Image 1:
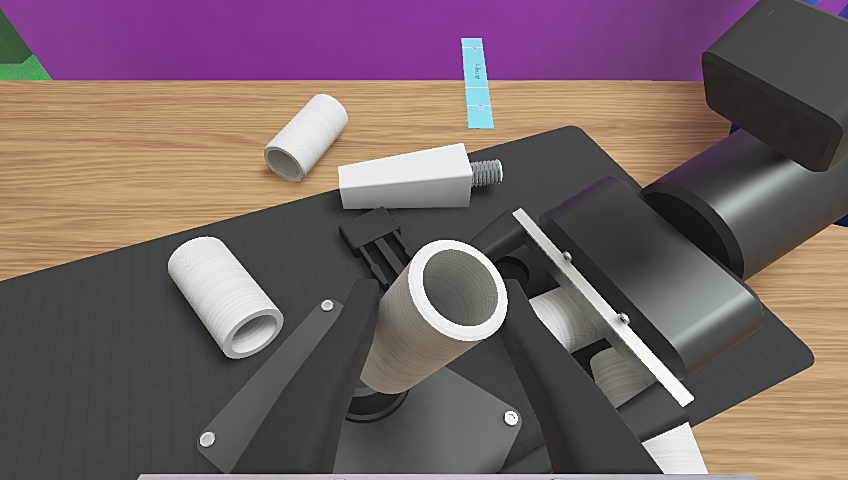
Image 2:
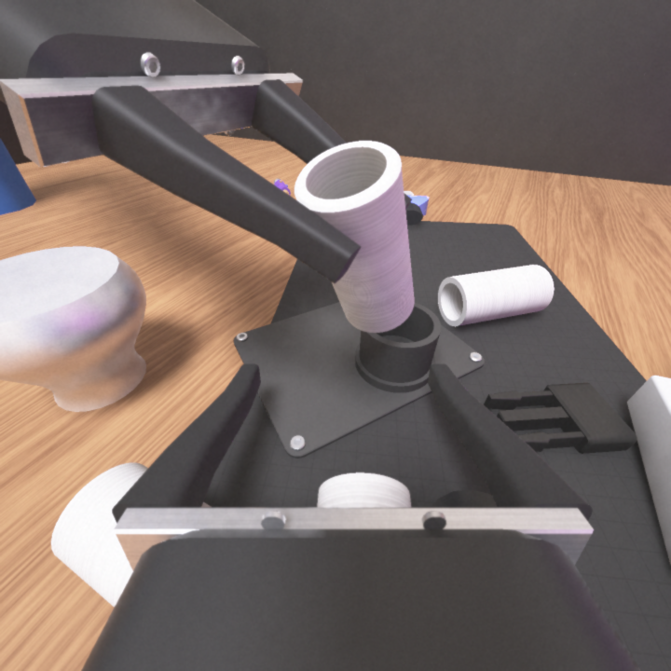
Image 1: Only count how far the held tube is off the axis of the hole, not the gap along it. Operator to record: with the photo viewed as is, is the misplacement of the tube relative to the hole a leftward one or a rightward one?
Rightward
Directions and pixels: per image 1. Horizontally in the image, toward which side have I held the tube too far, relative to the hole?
The right.
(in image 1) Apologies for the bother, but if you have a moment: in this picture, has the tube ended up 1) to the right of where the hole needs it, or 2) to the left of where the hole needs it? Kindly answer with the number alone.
1
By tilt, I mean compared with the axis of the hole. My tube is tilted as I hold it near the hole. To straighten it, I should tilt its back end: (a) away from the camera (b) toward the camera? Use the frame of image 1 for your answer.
a
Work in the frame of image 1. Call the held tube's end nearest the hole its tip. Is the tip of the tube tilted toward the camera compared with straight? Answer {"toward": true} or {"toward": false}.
{"toward": false}
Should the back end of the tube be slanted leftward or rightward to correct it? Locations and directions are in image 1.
It should be slanted leftward.
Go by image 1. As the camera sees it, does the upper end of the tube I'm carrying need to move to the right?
No
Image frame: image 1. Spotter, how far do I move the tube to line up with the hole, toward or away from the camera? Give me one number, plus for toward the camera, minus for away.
-11 mm
